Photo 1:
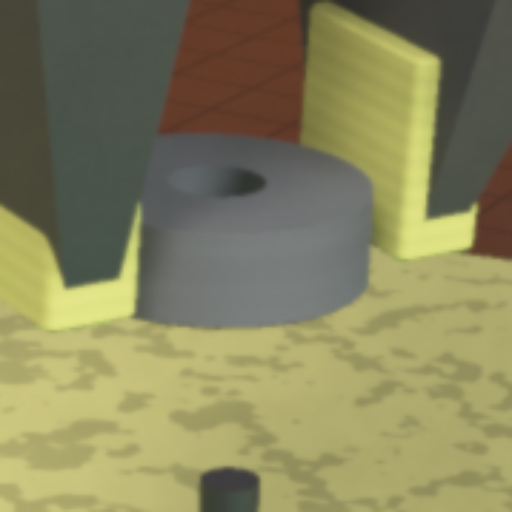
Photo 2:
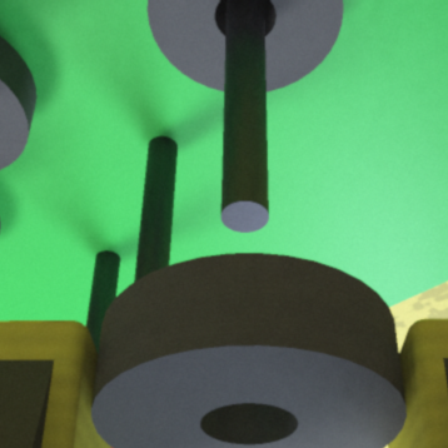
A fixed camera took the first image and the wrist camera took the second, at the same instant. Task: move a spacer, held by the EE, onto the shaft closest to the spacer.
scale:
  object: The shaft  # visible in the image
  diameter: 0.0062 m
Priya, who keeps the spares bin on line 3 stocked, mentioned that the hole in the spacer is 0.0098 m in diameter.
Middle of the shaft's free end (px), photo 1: x=230, y=479
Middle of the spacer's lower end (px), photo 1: x=214, y=274
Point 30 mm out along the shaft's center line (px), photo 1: x=238, y=203
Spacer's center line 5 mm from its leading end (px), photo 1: x=215, y=227
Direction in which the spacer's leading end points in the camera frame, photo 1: [-0.09, 0.92, 0.39]
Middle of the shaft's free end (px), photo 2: x=244, y=217
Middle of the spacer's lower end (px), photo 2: x=249, y=339
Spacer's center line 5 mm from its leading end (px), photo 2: x=249, y=381
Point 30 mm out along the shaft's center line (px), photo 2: x=244, y=435
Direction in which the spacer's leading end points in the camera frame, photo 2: [-0.01, -0.83, 0.56]
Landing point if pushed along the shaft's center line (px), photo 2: x=248, y=193
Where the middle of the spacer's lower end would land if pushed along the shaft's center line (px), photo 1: x=209, y=462

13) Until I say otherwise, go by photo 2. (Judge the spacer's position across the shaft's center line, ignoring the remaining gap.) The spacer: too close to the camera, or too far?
Too close

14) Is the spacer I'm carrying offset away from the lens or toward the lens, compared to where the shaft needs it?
It's offset toward the lens.

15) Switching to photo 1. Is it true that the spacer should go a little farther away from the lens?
No

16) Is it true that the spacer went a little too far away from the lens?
Yes
